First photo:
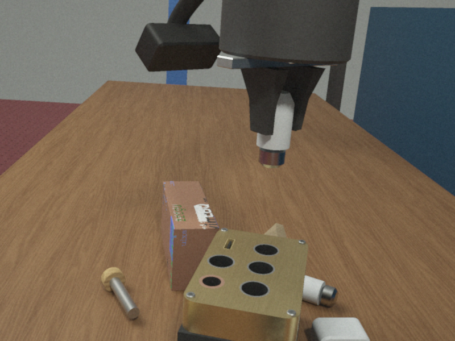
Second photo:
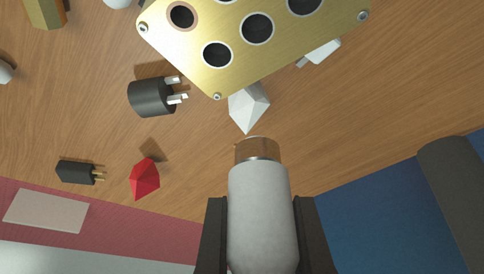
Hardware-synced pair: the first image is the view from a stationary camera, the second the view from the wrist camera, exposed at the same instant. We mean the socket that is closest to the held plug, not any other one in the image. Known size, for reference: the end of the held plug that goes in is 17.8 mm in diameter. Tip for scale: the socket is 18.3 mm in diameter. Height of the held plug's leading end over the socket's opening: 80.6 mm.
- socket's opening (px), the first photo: [260, 267]
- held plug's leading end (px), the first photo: [270, 165]
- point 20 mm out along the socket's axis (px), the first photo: [263, 243]
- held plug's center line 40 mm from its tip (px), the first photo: [276, 107]
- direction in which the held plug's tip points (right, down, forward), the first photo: [-0.07, 0.95, 0.32]
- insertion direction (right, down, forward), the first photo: [-0.07, 0.95, 0.32]
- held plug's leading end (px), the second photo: [256, 144]
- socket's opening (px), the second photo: [257, 29]
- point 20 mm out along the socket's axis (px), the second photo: [258, 49]
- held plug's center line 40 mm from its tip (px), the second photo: [262, 250]
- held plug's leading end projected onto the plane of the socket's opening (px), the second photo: [251, 33]
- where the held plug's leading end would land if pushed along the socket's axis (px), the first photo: [260, 270]

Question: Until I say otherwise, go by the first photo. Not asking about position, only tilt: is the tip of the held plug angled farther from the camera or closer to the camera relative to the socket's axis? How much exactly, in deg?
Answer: 0°

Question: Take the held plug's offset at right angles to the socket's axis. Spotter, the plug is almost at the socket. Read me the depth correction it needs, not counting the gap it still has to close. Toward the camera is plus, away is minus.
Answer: -4 mm
